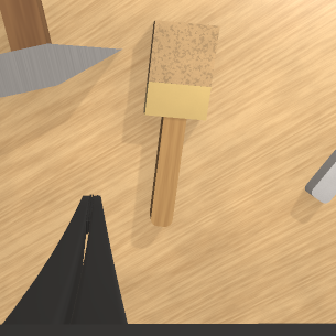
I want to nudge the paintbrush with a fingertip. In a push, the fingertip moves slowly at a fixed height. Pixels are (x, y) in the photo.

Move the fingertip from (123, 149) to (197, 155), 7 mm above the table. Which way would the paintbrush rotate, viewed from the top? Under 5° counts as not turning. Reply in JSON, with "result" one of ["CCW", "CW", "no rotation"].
{"result": "CCW"}
